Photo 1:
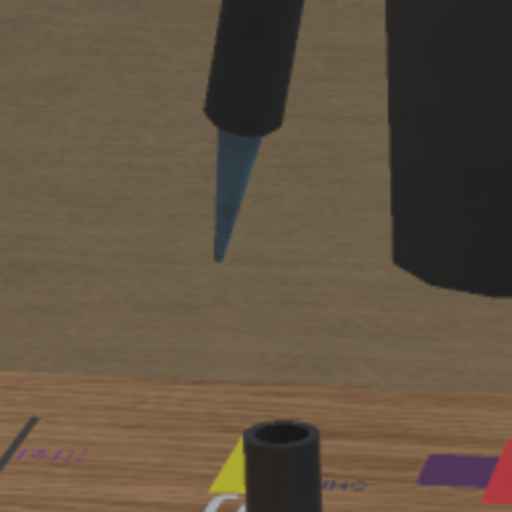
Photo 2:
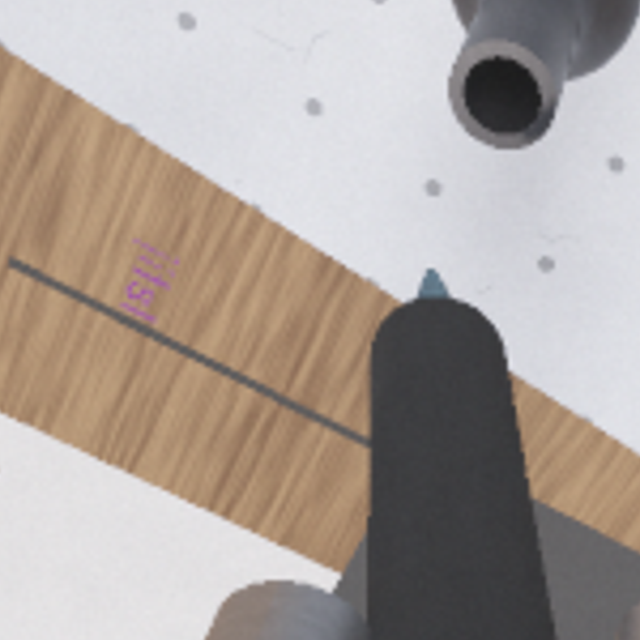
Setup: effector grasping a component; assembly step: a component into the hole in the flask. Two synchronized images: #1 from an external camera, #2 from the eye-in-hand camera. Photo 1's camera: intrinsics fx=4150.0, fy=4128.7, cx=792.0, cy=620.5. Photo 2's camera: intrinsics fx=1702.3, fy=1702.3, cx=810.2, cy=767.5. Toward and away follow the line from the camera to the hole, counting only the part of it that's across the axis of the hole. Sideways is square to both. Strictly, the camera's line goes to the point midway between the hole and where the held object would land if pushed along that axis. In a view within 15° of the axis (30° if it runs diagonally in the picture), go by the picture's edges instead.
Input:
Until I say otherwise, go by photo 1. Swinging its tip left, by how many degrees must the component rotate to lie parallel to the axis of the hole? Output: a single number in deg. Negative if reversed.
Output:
-10.9

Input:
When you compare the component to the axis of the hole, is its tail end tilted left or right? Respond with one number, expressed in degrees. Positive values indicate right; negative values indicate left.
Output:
10.9

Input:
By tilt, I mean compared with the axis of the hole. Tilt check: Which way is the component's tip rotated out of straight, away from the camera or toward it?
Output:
The tip is rotated 8.9° away from the camera.

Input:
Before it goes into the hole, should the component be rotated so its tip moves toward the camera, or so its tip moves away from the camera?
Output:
It should be rotated so its tip moves toward the camera.

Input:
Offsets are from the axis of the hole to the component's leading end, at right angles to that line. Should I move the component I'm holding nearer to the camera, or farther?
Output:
I should move it nearer.

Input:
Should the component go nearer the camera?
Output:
Yes
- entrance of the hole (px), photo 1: [281, 433]
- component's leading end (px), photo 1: [218, 260]
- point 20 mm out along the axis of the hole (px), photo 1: [276, 298]
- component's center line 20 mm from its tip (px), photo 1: [240, 130]
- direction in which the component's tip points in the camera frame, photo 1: [-0.22, 0.84, 0.50]
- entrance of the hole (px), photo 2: [502, 96]
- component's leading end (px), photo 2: [431, 275]
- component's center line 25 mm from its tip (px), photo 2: [440, 374]
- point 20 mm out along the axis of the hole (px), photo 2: [472, 176]
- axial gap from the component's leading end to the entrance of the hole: 25.5 mm
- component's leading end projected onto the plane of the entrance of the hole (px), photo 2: [473, 164]
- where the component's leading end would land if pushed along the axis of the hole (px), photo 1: [225, 432]

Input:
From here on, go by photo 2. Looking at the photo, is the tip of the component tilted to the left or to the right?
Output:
To the left.

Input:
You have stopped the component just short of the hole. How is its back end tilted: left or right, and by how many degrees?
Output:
Right, 7.4°
